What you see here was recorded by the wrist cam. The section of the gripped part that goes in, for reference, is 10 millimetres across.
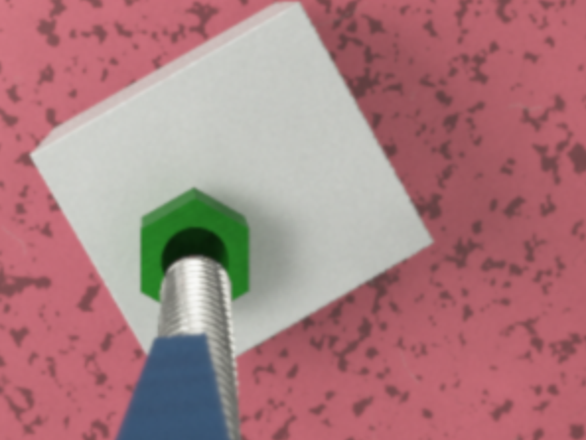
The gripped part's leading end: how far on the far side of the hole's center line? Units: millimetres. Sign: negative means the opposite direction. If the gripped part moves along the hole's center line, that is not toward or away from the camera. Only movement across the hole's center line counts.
-3
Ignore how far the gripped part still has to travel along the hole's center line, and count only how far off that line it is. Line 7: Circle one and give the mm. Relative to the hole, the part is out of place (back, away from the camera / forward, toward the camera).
Forward, toward the camera, 3 mm
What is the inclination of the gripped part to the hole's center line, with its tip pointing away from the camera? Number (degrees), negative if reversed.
-9
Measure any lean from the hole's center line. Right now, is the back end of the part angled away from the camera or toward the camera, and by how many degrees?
Away from the camera, 9 degrees
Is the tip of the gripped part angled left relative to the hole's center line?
no
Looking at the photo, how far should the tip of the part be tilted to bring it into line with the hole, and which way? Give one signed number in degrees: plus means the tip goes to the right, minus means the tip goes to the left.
-4°
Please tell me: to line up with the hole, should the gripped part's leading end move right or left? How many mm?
0 mm
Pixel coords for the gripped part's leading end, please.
[196, 287]
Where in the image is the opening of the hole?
[195, 260]
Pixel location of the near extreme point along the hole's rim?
[191, 227]
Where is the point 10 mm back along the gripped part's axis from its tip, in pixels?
[195, 325]
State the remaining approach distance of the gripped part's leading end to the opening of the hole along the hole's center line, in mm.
23 mm
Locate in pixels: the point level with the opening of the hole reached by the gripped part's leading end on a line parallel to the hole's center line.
[191, 242]
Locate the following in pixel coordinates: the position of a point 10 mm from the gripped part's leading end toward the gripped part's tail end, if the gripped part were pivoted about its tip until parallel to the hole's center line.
[199, 313]
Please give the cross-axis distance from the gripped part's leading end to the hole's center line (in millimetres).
3 mm
